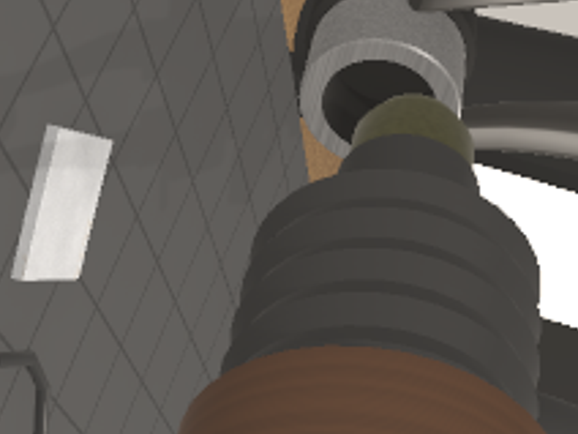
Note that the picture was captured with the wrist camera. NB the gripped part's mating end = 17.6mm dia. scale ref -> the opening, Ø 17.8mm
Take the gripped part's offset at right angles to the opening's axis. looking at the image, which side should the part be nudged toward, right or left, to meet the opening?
left
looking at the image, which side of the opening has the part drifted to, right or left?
right
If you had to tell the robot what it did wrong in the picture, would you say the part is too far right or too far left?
I'd say it's too far right.
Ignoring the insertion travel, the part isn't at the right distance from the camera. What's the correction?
Move it farther from the camera.
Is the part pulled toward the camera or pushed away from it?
pulled
